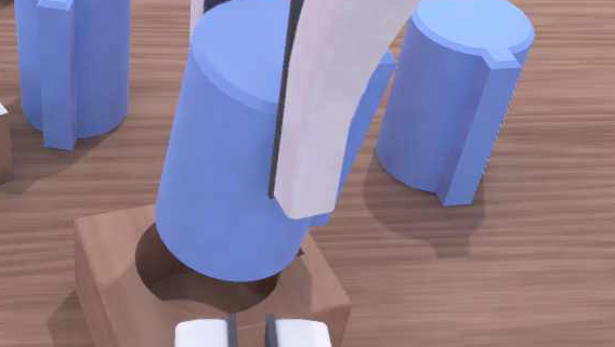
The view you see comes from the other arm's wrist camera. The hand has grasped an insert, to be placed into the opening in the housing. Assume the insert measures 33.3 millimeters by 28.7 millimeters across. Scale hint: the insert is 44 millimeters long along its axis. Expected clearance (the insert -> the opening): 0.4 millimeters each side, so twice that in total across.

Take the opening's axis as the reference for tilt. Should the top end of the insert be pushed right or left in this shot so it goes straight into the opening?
Left.
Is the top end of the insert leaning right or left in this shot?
Right.
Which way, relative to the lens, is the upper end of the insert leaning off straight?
Toward the lens
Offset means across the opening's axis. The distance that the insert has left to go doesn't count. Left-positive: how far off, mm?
-3 mm
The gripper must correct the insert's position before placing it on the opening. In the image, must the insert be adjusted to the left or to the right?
To the left
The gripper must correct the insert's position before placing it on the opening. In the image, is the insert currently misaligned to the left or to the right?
To the right
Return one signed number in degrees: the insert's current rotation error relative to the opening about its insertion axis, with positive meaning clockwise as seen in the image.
3
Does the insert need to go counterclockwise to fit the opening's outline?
Yes
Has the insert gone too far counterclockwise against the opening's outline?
No
